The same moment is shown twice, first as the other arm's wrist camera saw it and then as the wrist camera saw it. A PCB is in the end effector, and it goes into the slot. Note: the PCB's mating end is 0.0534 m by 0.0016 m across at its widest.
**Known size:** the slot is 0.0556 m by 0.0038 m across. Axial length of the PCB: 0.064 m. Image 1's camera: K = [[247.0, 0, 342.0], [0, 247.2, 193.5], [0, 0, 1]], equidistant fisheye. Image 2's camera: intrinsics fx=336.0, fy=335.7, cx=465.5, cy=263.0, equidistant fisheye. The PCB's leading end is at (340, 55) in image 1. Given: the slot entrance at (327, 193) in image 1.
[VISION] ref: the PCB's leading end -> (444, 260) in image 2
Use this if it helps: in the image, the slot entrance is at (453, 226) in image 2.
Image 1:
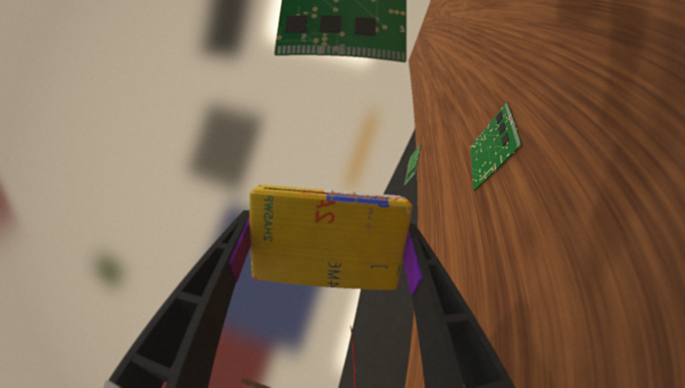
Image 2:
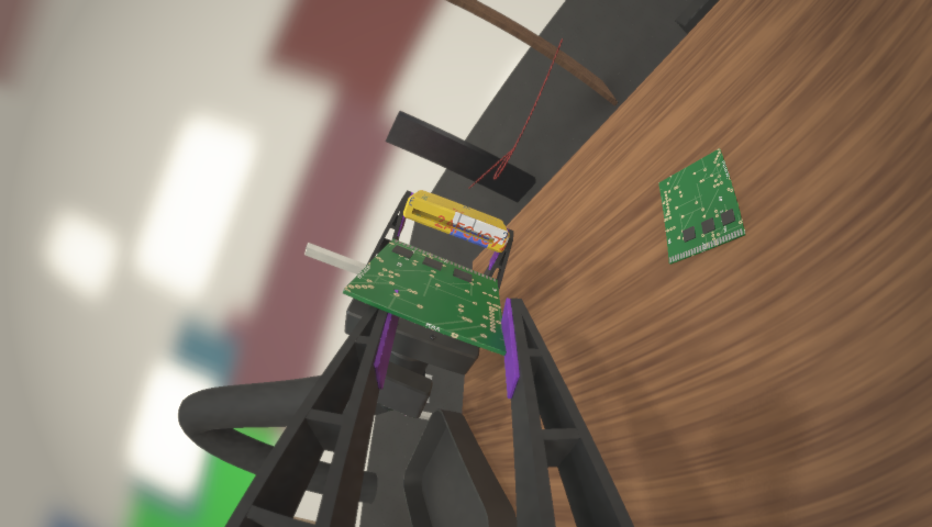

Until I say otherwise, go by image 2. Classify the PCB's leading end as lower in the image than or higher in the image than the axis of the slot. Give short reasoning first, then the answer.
Leading end at (444, 260), slot at (453, 226)
Gap along the axis ≈ 57.0 mm
Pushed straight in, it lands at (450, 233)
Its miss has a component of 7.7 px toward the bottom of the picture
Scale that way ≈ 1.53 px/mm
Offset = 7.7 / 1.53 = 5.0 mm
Answer: lower
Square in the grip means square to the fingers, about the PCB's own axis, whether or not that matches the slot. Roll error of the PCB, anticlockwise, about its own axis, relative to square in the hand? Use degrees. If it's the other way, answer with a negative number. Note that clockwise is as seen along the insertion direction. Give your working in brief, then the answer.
Across its leading end, its midline runs from (394, 240) to (495, 280)
Square in the fingers, that would run from (391, 255) to (499, 265)
So it's rolled about 17° clockwise
Answer: -17
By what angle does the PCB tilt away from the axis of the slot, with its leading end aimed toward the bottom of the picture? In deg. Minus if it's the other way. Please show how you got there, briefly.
Leading end at (444, 260)
50 mm back along its center line: (430, 304)
If it were straight, that would be at (435, 305)
The difference has a component of 0.5 px toward the top of the picture
At about 2.68 px/mm, that's 0.5 / 2.68 = 0.2 mm
Its tail end leans asin(0.2 / 50) = 0° that way
Answer: 0
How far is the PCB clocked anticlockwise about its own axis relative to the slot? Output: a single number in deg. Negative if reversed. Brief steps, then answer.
Across its leading end, its midline runs from (394, 240) to (495, 280)
Matched to the slot, that would run from (394, 241) to (495, 279)
So it's rolled about 1° clockwise
Answer: -1
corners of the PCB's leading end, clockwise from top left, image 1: (275, 54), (404, 61), (403, 62), (276, 56)
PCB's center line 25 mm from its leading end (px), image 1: (343, 4)
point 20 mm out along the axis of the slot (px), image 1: (331, 145)
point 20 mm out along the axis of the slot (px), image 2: (451, 233)
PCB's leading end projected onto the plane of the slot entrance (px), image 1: (327, 196)
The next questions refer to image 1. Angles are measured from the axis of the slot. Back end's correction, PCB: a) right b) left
a
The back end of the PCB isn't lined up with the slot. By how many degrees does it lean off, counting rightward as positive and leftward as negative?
-2°
